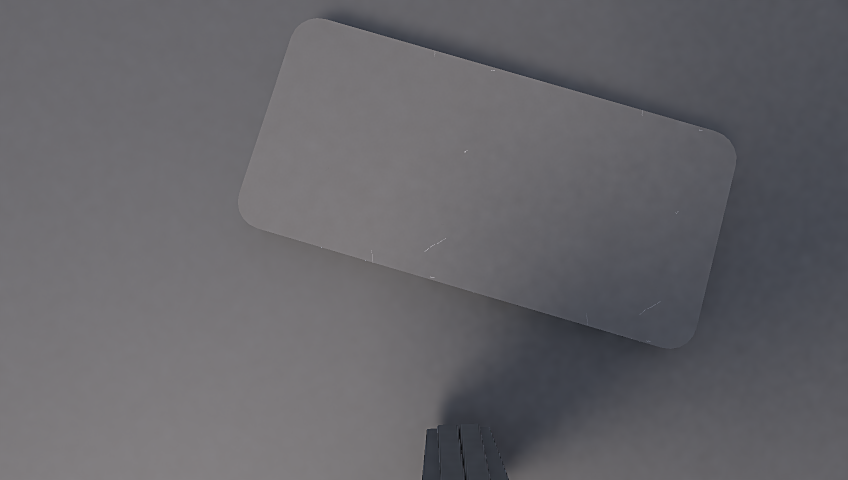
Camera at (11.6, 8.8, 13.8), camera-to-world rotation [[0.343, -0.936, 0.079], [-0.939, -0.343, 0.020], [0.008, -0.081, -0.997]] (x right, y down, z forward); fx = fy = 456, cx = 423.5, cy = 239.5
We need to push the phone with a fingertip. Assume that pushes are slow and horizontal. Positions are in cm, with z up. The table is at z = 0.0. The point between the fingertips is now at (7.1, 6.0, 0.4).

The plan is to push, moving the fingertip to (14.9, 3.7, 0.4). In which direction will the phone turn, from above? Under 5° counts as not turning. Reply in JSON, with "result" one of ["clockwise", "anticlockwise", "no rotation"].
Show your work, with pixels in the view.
The push goes from (458, 460) to (618, 229).
In the view, it goes mostly up.
The center of mass is at (487, 182).
The push's line passes right of the center of mass.
Pushing up, right of the center of mass, turns it counterclockwise.
Answer: {"result": "anticlockwise"}

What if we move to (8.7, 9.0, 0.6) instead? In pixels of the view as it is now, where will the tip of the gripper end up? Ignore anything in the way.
(377, 369)
